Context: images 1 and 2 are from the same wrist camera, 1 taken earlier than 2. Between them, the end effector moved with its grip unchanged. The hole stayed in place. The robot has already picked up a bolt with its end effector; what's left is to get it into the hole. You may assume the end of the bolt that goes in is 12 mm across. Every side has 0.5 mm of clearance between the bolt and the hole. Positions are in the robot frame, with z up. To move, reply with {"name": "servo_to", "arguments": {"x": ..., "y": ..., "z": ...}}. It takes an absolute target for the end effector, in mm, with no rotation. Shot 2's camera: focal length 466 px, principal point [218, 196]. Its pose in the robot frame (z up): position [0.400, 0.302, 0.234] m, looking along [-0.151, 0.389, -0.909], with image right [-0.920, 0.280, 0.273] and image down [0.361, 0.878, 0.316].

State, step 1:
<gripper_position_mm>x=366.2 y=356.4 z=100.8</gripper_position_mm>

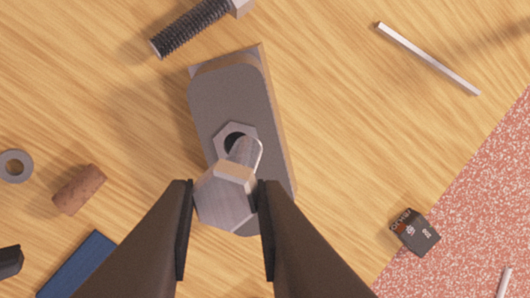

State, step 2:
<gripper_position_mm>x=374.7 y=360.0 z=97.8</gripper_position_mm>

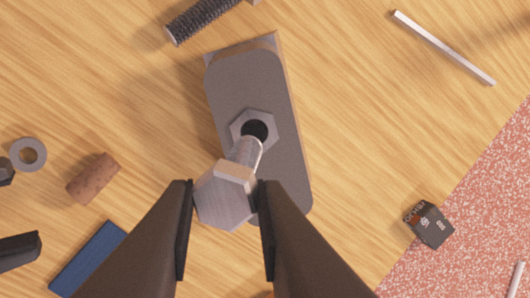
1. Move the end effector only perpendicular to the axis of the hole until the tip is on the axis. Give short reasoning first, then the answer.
Now at x=374.7 y=360.0 z=97.8
Move by x=-2.3 y=1.8 z=0.8
x: 374.7 - 2.3 = 372.4
y: 360.0 + 1.8 = 361.8
z: 97.8 + 0.8 = 98.6
Final answer: {"name": "servo_to", "arguments": {"x": 372.4, "y": 361.8, "z": 98.6}}

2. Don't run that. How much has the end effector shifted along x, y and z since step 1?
x=8.5 y=3.6 z=-3.0

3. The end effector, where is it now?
x=374.7 y=360.0 z=97.8
